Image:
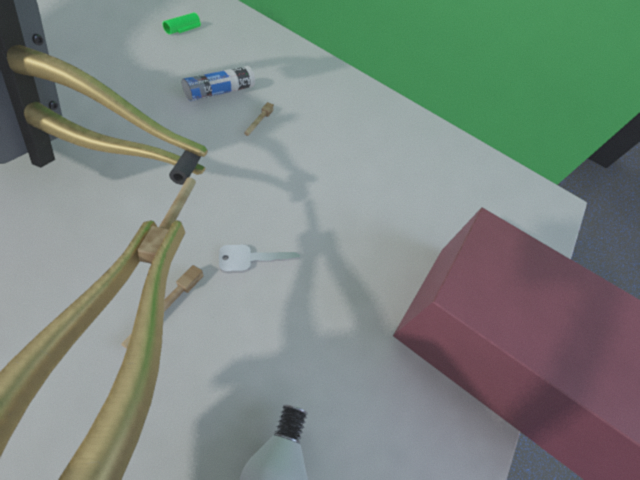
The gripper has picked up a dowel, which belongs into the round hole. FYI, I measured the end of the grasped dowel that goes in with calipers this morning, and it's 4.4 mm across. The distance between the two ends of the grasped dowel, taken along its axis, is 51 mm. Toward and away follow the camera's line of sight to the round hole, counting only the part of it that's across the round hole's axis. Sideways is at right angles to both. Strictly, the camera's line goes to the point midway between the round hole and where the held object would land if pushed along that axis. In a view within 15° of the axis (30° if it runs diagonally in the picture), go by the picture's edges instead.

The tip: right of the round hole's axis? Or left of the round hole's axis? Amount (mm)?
right, 5.7 mm
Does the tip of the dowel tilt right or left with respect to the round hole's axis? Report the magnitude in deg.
0°
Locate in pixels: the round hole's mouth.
[178, 177]
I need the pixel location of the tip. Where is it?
[191, 180]
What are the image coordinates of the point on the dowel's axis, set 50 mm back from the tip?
[148, 257]
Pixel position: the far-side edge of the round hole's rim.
[176, 180]
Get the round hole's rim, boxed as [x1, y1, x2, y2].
[173, 173, 183, 181]
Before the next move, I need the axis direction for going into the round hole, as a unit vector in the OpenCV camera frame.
[0.01, -0.70, 0.71]
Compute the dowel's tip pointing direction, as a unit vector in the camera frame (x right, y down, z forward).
[0.01, -0.70, 0.71]
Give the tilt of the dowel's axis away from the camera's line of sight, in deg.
40°
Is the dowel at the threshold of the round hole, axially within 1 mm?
yes
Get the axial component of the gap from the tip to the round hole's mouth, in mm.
0.2 mm
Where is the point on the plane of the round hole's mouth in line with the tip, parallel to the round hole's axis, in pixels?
[191, 180]
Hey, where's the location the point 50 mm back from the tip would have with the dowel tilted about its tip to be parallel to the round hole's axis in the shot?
[148, 257]
